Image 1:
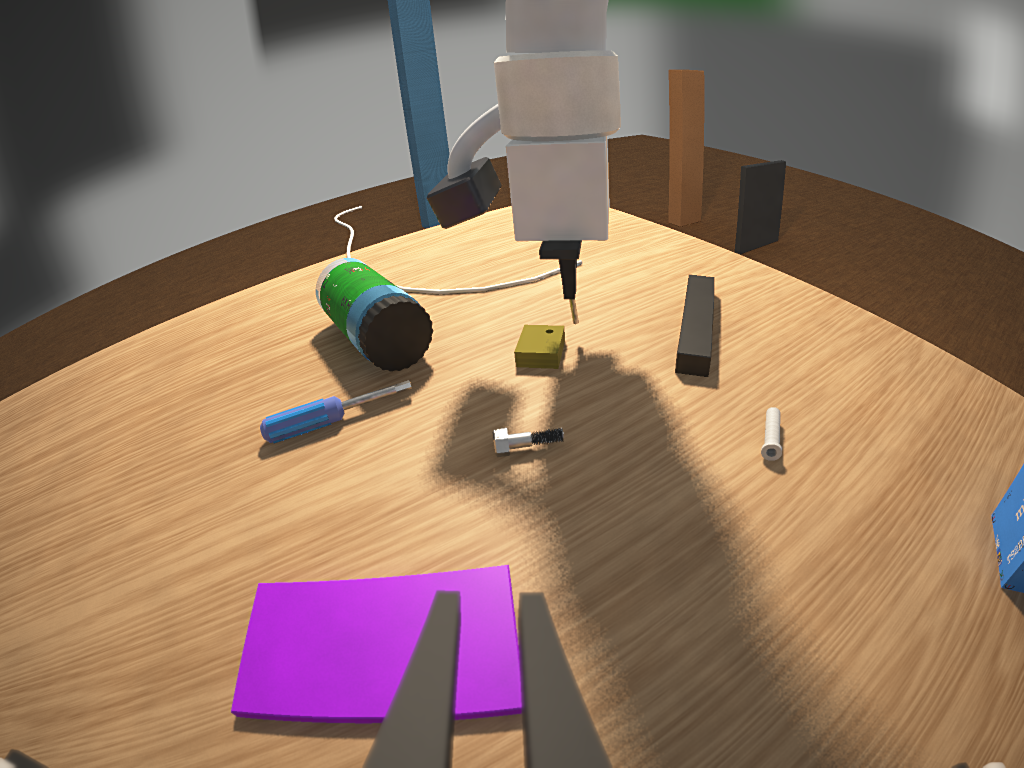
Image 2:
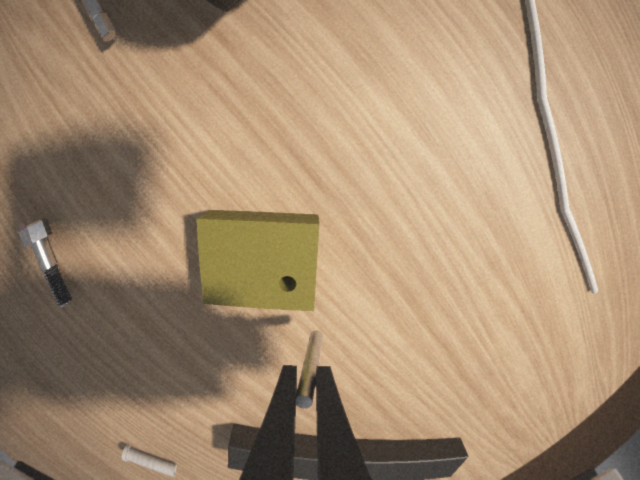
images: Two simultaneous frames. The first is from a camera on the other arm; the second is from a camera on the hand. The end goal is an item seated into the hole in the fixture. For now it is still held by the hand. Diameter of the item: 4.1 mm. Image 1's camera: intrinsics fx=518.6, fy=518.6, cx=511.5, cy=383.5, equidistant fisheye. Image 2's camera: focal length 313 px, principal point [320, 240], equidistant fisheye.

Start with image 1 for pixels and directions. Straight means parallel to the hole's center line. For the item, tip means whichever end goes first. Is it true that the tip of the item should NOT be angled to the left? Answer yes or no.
no

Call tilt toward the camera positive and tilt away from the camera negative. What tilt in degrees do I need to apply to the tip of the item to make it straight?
+6°

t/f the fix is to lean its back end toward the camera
false

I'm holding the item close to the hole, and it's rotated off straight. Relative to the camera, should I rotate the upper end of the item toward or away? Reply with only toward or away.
away

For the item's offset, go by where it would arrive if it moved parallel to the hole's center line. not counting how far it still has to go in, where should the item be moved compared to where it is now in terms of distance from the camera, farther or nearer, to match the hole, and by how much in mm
nearer, 7 mm

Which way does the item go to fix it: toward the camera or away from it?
Toward the camera, 7 mm.

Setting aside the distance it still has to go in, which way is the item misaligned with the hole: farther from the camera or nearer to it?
Farther

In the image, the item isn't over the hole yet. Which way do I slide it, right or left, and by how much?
Left, 18 mm

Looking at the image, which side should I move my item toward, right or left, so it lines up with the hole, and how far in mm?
Left, 18 mm
